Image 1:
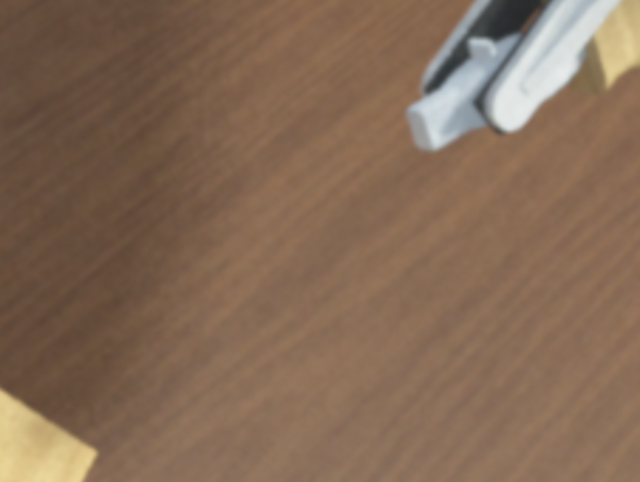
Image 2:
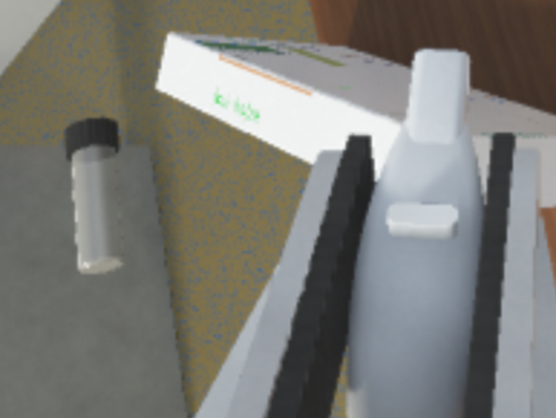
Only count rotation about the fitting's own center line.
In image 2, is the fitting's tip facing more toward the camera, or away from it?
away
